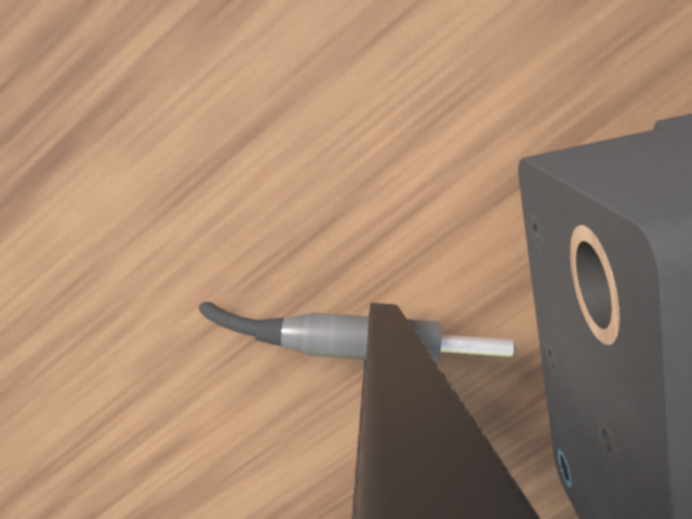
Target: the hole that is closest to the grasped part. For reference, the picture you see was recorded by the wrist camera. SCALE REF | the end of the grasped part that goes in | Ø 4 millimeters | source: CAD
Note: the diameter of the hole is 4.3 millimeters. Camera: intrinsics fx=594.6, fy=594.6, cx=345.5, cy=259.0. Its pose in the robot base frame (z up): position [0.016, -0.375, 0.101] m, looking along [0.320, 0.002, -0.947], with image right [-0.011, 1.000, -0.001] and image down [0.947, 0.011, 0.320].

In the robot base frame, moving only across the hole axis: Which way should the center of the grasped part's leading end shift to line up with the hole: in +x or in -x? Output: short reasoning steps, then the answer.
Move down in the image ≈ 4.0 mm, along [0.84, 0.19, 0.51]
Move away from the camera ≈ 5.3 mm, along [0.49, 0.11, -0.86]
x: 4.0 × 0.84 + 5.3 × 0.49 = 6.0 mm
=> +x
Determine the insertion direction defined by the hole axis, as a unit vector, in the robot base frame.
[-0.22, 0.97, 0.00]
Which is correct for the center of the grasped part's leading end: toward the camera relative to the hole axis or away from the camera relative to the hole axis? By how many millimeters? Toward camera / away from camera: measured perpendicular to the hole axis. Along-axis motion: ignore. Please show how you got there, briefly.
Tip at (513, 348), hole at (551, 358)
Gap along the axis ≈ 9.1 mm
Pushed straight in, it lands at (552, 341)
Its miss has a component of 5.2 px toward the camera
Scale that way ≈ 0.98 px/mm
Offset = 5.2 / 0.98 = 5.3 mm
=> 5.3 mm toward
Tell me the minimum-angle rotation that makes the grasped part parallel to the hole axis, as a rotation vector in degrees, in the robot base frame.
[0, 0, 17]
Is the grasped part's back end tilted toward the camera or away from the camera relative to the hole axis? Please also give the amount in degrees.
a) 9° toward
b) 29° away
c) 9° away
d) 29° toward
a
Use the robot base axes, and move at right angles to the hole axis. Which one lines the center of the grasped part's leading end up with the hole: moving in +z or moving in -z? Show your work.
Move down in the image ≈ 4.0 mm, along [0.84, 0.19, 0.51]
Move away from the camera ≈ 5.3 mm, along [0.49, 0.11, -0.86]
z: 4.0 × 0.51 + 5.3 × -0.86 = -2.5 mm
=> -z
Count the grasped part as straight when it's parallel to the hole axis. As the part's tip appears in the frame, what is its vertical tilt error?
Tip tilted down
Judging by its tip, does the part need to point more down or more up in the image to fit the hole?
up
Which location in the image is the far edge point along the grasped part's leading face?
(511, 348)
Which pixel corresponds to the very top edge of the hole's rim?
(549, 349)
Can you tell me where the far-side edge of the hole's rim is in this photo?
(549, 358)
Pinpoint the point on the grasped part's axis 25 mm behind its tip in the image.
(407, 340)
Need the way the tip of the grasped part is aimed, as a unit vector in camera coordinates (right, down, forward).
[1.00, 0.07, 0.03]
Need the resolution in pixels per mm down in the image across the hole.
4.3
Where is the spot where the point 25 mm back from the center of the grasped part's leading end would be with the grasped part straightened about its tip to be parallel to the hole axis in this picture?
(408, 368)
